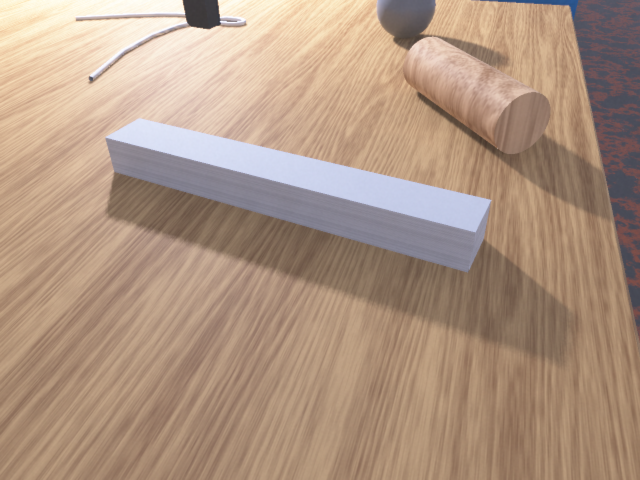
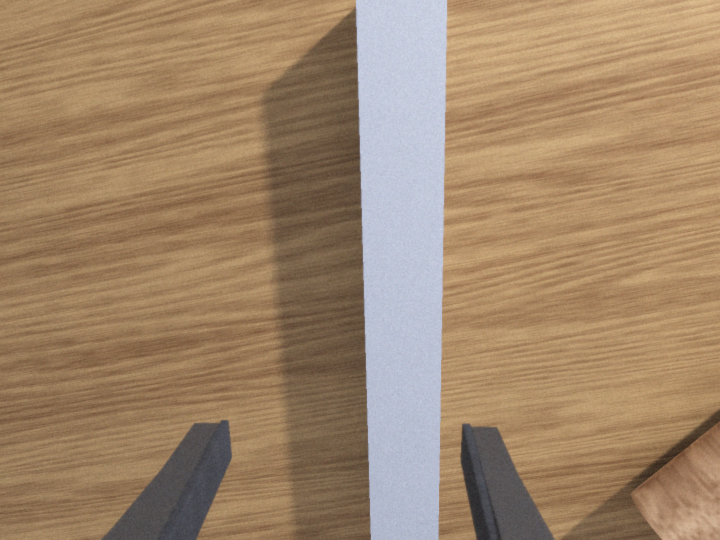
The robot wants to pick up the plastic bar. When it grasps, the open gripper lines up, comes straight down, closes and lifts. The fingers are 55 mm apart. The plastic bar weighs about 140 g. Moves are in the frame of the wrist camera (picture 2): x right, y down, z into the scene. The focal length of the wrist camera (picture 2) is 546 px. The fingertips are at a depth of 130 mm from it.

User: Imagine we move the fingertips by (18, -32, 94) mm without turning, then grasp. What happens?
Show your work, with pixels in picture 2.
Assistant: Open fingertips: (328, 290) and (462, 290)
Their height above the table: 9 mm
Way in: clear.
The fingers overlap it by 15 mm from their tips.
Width at the pads: 29 mm
Once gripped, the pads press on it head-on.
Weight: about 140 g
Center of mass: (402, 297), 2 mm horizontally from the middle of where it's gripped
The pads can hold that.
Answer: It's held firmly, and lifts cleanly.

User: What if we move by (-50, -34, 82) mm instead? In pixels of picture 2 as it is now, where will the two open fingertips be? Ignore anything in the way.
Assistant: (151, 285) and (291, 285)

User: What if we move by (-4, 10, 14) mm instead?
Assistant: (227, 459) and (434, 463)

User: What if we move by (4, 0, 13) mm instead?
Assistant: (256, 423) and (465, 426)
